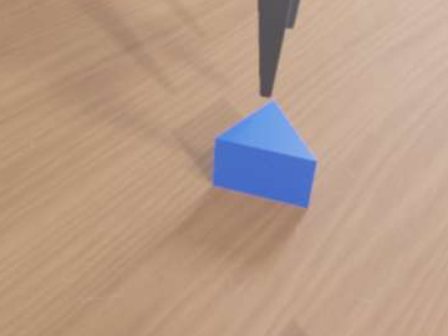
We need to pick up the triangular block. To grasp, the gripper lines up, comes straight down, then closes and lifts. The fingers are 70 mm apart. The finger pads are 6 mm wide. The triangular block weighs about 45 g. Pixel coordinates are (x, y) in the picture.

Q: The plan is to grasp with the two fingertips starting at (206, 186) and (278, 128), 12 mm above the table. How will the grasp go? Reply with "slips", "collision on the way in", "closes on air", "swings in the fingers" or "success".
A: success
